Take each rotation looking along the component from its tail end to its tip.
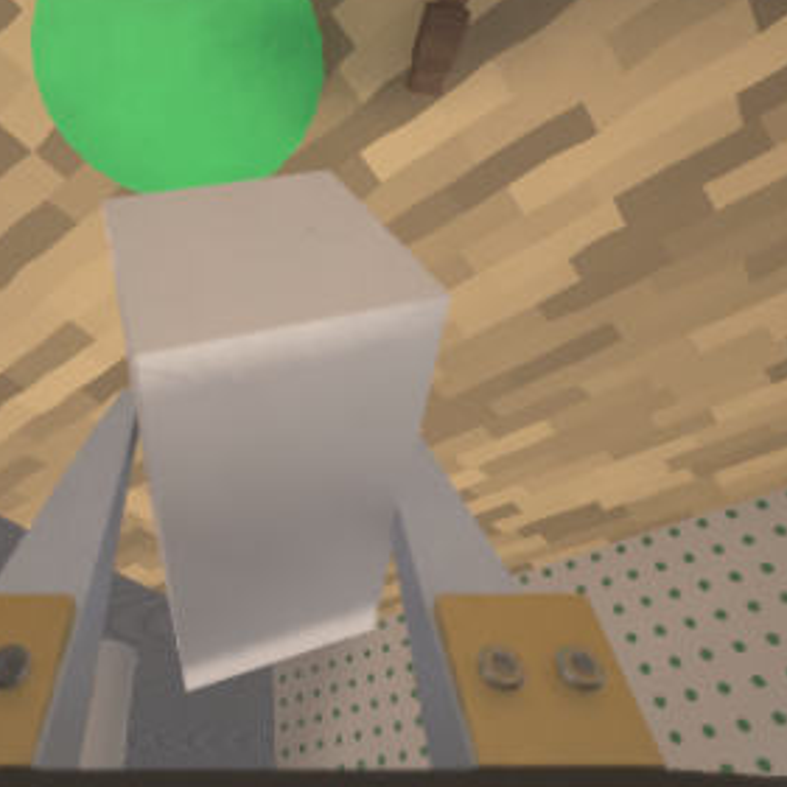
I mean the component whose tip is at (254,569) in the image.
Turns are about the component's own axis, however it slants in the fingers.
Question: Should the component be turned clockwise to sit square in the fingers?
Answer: Yes
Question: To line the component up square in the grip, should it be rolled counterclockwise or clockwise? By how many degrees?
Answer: Clockwise, 17°
